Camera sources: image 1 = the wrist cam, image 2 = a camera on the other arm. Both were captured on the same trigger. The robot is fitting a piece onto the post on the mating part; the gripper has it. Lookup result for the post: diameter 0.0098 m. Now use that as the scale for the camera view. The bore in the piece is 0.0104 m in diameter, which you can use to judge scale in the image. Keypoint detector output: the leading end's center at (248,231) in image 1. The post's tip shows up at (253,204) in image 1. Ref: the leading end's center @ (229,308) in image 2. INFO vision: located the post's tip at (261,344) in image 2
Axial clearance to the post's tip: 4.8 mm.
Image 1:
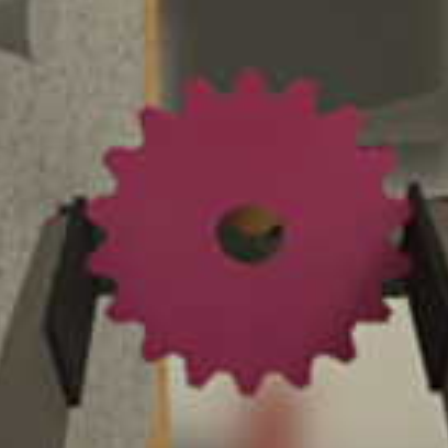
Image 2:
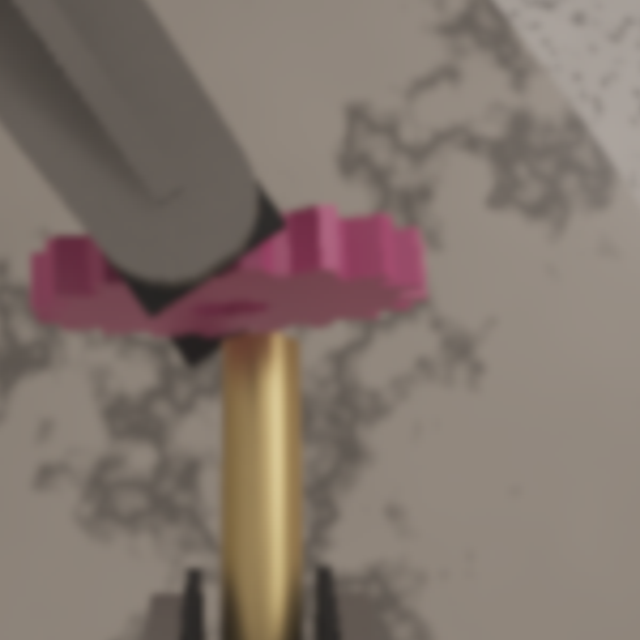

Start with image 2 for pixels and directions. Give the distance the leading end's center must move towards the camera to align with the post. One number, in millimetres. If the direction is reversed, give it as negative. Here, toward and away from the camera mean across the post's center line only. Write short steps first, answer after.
Leading end at (229,308), post at (261,344)
Gap along the axis ≈ 4.8 mm
Pushed straight on, it lands at (229,345)
Its miss has a component of 0.4 px away from the camera
Scale that way ≈ 2.43 px/mm
Offset = 0.4 / 2.43 = 0.2 mm
Final answer: 0.2
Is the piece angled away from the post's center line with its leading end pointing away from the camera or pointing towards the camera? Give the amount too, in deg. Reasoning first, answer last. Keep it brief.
Leading end at (229,308)
10 mm back along its center line: (226,231)
If it were straight, that would be at (230,236)
The difference has a component of 5.7 px towards the camera
At about 3.14 px/mm, that's 5.7 / 3.14 = 1.8 mm
Its rear end leans asin(1.8 / 10) = 10° that way, so its leading end points away from the camera
Final answer: 10° away
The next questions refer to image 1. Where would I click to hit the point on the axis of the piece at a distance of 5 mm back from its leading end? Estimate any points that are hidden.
(248,236)
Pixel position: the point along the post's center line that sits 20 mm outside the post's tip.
(228,215)
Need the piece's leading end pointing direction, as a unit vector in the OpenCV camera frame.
[-0.01, -0.01, 1.00]
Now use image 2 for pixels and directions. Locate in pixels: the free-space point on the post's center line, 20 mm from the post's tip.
(261,200)
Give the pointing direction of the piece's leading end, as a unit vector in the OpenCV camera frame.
[0.05, 1.00, 0.00]
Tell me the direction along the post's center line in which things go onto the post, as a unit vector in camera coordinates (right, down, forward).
[0.00, 0.98, -0.18]
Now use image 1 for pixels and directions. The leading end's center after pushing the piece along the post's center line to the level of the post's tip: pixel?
(254,228)
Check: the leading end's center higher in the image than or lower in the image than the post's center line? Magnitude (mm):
3.9 mm lower
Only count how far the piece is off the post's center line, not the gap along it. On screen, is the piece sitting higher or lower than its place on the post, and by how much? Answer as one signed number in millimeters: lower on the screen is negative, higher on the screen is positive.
-3.9 mm
